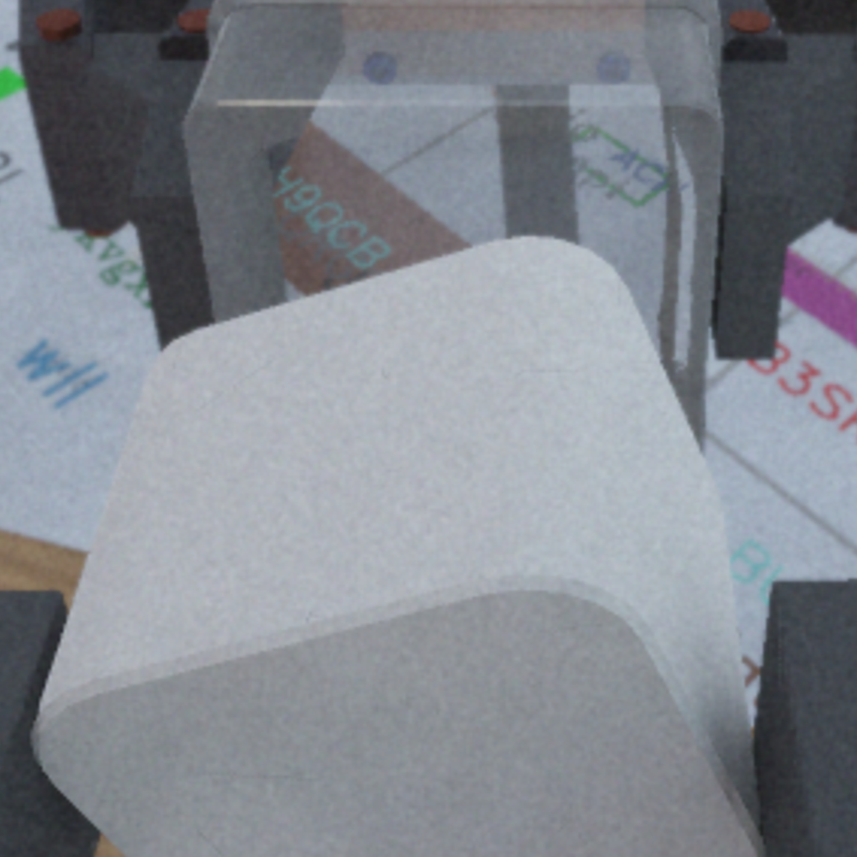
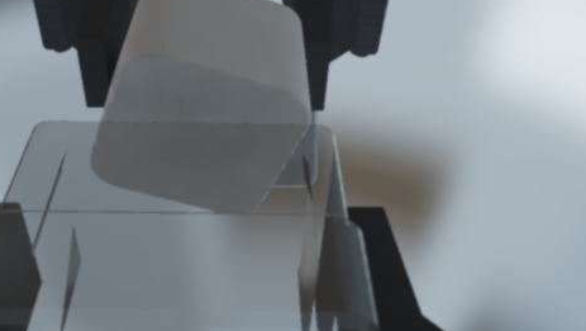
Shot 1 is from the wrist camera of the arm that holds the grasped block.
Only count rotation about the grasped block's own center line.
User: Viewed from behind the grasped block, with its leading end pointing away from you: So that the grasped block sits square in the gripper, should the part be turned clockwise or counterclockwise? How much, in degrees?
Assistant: 20 degrees clockwise
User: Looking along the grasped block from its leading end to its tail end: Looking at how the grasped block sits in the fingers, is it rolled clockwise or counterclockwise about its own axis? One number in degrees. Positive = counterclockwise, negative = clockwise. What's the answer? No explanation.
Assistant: -20
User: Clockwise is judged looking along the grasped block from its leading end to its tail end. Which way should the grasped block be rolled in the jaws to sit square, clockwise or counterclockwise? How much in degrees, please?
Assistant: 20 degrees counterclockwise
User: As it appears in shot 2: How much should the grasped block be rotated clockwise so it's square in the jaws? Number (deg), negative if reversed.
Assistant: -20
